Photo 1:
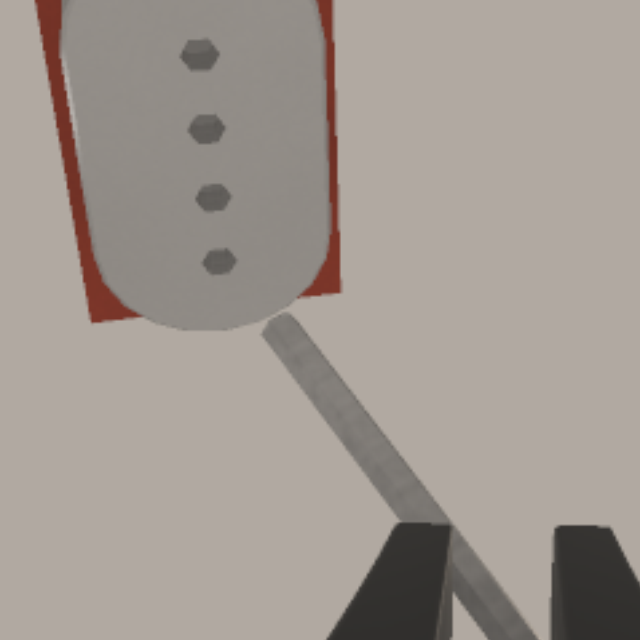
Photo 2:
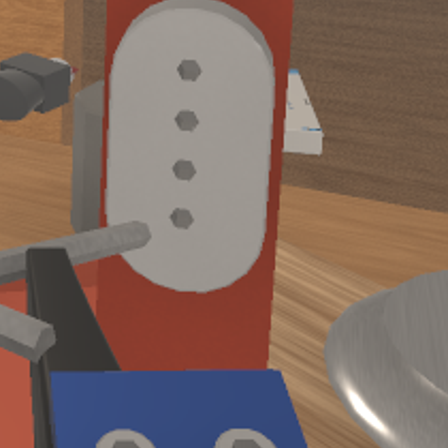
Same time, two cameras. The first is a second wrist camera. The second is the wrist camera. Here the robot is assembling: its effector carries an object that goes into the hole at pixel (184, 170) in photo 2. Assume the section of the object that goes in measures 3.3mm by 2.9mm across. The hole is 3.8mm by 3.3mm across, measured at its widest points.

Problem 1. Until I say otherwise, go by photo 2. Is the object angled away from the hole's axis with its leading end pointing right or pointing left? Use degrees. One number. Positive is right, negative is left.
25
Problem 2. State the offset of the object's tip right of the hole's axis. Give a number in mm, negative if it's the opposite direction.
-4
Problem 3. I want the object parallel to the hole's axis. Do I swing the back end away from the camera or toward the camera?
away
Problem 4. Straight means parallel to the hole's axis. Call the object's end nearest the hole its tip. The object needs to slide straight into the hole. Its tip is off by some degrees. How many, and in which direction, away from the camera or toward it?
12 degrees, away from the camera.
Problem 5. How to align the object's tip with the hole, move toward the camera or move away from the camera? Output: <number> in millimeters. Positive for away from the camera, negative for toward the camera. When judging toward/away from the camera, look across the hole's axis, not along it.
3
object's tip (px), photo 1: (277, 324)
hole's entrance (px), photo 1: (206, 129)
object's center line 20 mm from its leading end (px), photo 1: (412, 503)
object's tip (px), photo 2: (141, 233)
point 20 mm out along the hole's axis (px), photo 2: (170, 232)
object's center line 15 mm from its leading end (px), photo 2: (77, 248)
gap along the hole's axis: 28 mm
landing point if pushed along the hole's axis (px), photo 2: (164, 145)
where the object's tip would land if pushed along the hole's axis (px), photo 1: (241, 157)
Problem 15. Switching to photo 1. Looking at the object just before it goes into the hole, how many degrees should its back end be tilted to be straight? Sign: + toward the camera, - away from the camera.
+19°
